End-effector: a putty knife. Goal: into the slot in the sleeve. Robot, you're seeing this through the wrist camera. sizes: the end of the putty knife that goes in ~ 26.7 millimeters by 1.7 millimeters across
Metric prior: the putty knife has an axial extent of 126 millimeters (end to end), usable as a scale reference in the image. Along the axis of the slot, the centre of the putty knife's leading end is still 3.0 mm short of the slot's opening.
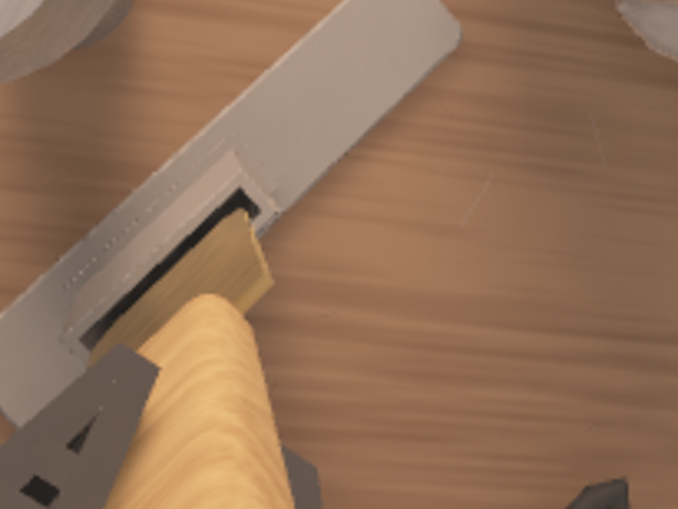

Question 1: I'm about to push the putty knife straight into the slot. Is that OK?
Yes. It's lined up and straight, so push it straight in.
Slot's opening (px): [172, 273]
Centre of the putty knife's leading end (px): [172, 271]
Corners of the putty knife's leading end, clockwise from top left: [115, 321], [223, 219], [227, 223], [119, 326]
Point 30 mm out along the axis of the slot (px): [171, 315]
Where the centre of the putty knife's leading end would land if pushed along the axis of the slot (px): [172, 268]
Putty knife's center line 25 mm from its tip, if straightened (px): [171, 305]
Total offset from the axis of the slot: 0.8 mm
